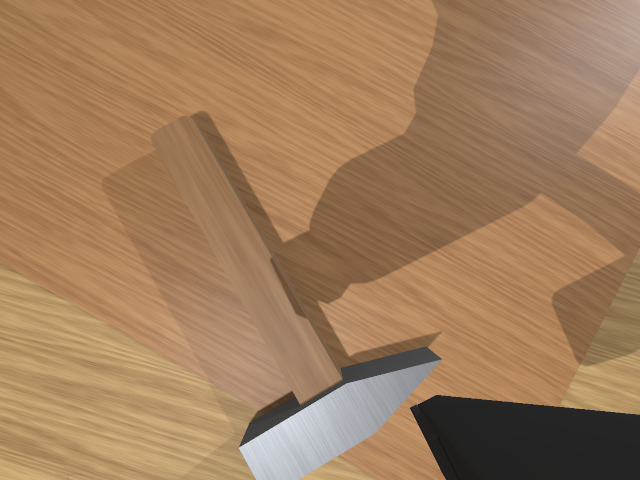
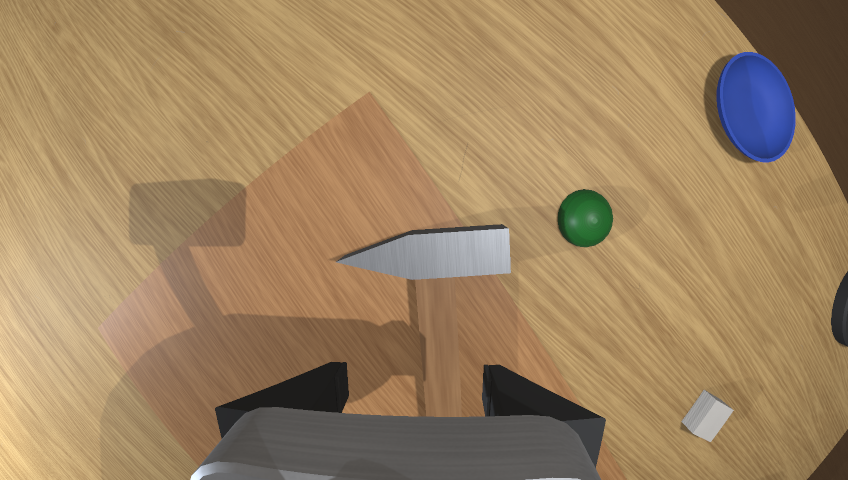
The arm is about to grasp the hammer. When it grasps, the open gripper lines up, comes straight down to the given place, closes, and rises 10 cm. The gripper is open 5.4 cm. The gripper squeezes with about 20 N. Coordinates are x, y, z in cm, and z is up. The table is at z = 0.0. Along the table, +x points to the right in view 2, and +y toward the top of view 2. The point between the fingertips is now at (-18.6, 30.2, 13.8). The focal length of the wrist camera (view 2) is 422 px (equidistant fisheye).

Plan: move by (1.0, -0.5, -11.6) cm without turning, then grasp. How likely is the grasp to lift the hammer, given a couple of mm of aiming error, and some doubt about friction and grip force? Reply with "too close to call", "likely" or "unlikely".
too close to call

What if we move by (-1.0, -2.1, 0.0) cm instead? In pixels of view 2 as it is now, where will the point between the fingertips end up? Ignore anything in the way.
(390, 423)

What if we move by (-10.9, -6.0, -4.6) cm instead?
(238, 422)
